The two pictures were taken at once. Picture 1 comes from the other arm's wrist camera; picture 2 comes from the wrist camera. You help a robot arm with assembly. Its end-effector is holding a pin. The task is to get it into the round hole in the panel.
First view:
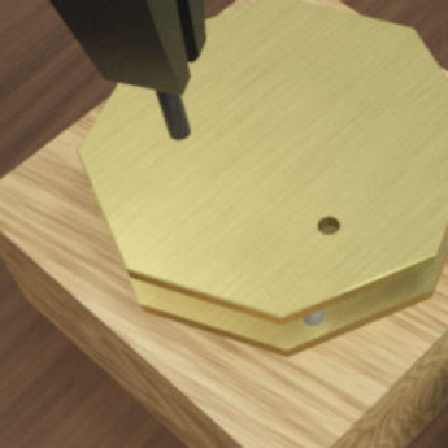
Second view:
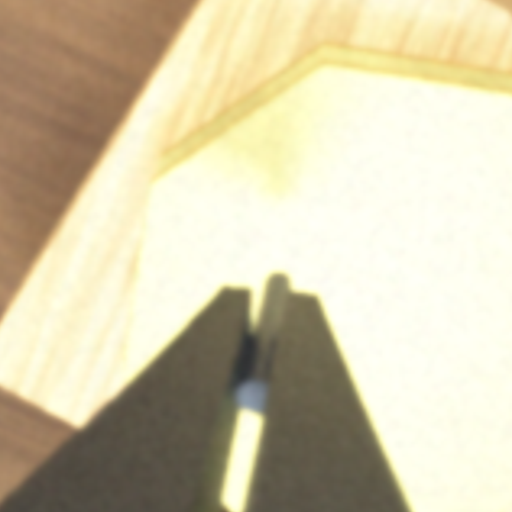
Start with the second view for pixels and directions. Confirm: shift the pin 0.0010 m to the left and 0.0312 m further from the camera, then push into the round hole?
No. Tilt the pin's rear end 2° to the right, pivoting on its leading end. Then make that move, and guide it straight in.

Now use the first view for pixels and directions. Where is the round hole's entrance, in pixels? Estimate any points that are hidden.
(328, 225)

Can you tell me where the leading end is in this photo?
(179, 131)

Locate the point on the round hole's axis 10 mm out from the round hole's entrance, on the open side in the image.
(326, 198)

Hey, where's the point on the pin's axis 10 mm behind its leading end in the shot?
(170, 99)

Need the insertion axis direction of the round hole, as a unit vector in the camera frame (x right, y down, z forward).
[0.02, 0.49, 0.87]

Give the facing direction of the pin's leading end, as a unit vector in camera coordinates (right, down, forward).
[0.03, 0.45, 0.89]

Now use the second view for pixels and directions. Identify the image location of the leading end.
(278, 283)

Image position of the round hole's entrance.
(261, 404)

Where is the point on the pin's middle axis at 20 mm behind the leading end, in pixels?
(267, 337)

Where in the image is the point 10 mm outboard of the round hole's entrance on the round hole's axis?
(258, 431)

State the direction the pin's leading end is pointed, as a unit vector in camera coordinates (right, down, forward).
[0.00, -0.23, 0.97]

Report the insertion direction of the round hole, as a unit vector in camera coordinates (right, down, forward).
[-0.05, -0.23, 0.97]

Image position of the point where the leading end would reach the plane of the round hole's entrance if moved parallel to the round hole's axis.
(282, 237)

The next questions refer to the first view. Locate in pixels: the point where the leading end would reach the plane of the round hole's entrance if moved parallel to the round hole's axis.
(195, 191)
